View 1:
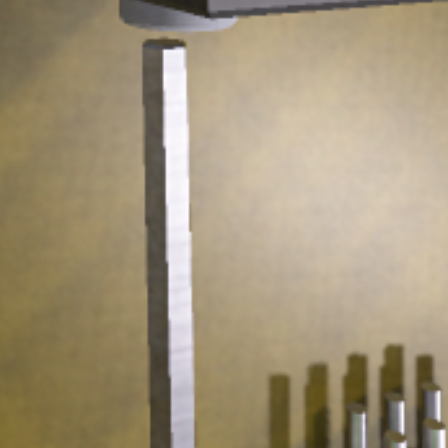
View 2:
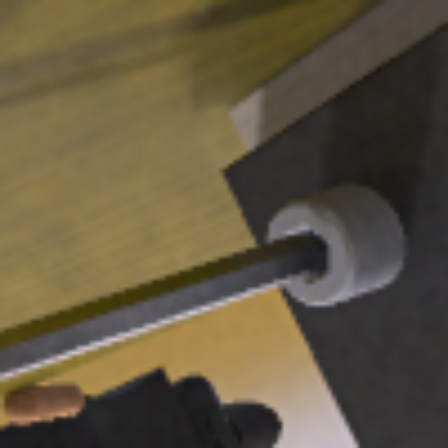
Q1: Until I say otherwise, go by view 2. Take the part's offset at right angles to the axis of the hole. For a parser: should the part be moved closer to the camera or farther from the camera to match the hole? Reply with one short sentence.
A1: It should be moved farther from the camera.
